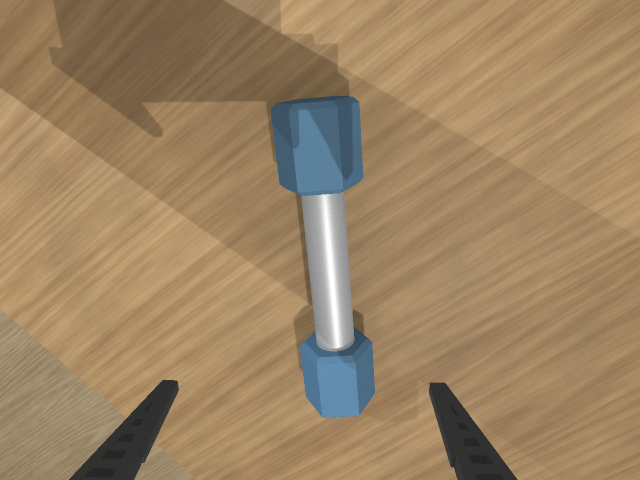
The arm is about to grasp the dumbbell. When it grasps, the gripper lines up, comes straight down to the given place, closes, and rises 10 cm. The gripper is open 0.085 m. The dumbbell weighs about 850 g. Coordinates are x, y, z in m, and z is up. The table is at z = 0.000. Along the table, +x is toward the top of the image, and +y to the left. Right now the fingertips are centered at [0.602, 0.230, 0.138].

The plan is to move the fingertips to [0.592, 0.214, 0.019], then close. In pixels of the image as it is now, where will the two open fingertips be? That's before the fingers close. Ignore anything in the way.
[270, 267] and [413, 267]

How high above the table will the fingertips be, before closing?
0.019 m

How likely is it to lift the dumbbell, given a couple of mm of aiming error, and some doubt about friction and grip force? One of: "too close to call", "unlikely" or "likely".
likely
